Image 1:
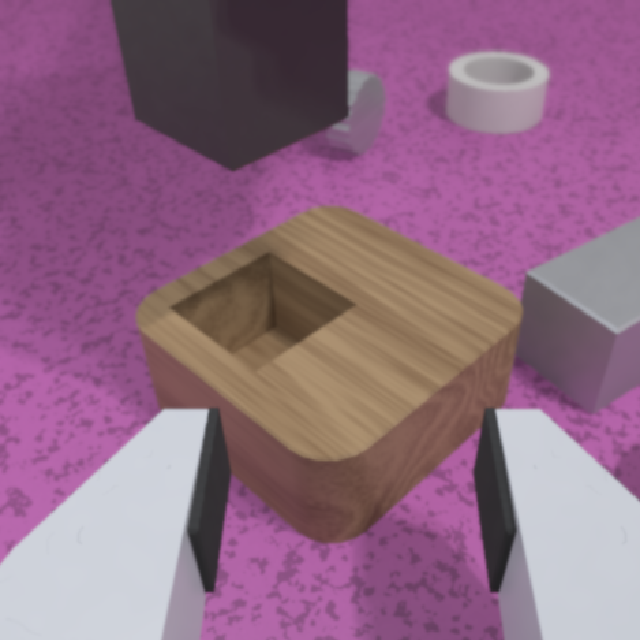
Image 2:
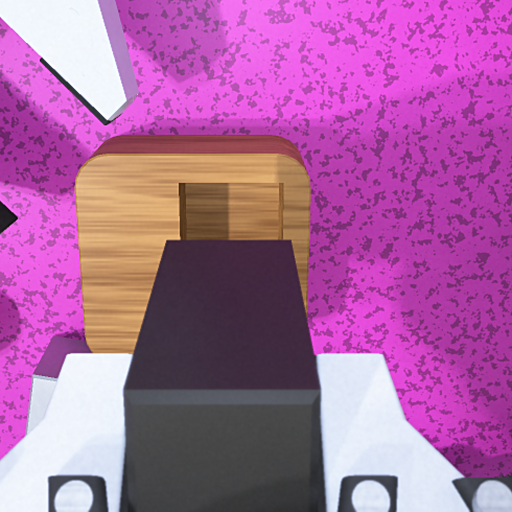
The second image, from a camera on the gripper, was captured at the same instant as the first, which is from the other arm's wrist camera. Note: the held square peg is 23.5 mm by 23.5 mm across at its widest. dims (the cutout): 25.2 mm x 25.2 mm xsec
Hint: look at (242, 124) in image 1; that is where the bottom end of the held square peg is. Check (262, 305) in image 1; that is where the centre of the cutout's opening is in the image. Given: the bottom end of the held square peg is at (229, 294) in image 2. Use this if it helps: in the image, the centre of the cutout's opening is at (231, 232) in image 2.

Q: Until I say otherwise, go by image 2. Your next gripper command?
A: It's lined up and straight, so push it straight in.
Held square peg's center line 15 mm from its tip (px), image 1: (232, 26)
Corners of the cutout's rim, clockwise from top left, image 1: (168, 307), (269, 251), (357, 304), (255, 372)
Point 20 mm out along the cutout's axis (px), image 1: (252, 214)
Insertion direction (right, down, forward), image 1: [0.01, 0.76, 0.65]
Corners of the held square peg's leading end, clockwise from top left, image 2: (173, 243), (284, 243), (282, 342), (176, 342)
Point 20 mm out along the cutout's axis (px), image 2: (230, 263)
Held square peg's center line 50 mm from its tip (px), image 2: (223, 457)
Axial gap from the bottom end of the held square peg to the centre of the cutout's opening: 36 mm
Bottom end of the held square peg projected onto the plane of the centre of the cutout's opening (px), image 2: (231, 232)
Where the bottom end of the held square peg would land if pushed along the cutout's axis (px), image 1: (262, 305)
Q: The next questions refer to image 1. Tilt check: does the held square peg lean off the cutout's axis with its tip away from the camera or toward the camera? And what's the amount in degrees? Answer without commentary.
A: 0°
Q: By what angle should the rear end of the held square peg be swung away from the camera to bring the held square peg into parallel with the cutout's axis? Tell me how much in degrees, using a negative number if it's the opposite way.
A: 0
